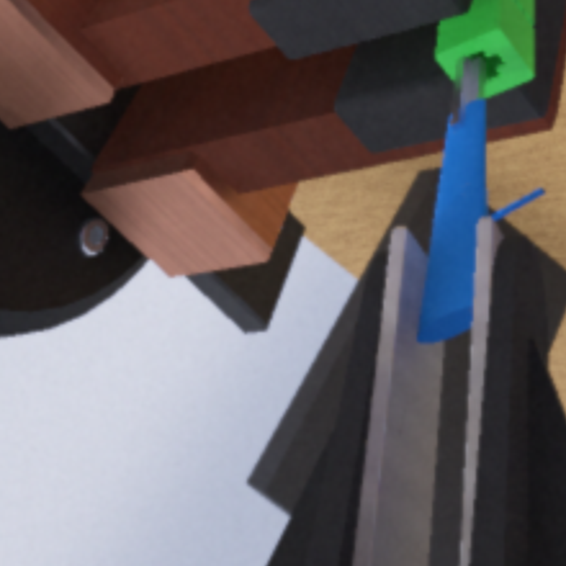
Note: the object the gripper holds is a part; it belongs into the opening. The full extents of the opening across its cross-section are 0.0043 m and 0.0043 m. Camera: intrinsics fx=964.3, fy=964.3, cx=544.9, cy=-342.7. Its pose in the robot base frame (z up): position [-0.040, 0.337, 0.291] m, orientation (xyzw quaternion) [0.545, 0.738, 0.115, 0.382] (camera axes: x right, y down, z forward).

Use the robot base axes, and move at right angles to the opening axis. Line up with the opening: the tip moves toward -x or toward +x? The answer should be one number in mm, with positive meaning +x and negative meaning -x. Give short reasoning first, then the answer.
Move to the right ≈ 1.6 mm, along [-0.04, 0.90, -0.43]
Move further from the camera ≈ 0.2 mm, along [0.94, 0.18, 0.30]
x: 1.6 × -0.04 + 0.2 × 0.94 = 0.1 mm
So: 0.1
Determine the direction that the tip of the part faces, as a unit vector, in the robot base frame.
[0.35, -0.39, -0.85]
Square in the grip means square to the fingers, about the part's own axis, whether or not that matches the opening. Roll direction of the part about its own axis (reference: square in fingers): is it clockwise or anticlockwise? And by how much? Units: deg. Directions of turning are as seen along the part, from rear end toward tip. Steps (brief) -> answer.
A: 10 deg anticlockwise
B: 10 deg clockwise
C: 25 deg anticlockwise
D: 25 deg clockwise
Across its tip, its midline runs from (458, 73) to (483, 58)
Square in the fingers, that would run from (455, 69) to (486, 63)
So it's rolled about 25° anticlockwise
So: C
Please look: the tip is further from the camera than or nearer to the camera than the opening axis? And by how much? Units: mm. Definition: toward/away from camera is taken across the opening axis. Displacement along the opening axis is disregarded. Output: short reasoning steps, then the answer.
Tip at (470, 66), opening at (484, 66)
Gap along the axis ≈ 0.2 mm
Pushed straight in, it lands at (470, 65)
Its miss has a component of 1.0 px nearer to the camera
Scale that way ≈ 6.51 px/mm
Offset = 1.0 / 6.51 = 0.2 mm
So: 0.2 mm nearer
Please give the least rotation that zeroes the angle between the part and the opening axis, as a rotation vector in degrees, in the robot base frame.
[0, 0, 0]
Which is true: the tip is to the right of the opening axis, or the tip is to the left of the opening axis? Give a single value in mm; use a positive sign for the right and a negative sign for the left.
-1.6
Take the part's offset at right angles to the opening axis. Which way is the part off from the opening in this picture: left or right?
left
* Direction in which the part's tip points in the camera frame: [-0.01, -0.40, 0.92]
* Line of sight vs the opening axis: 47 deg
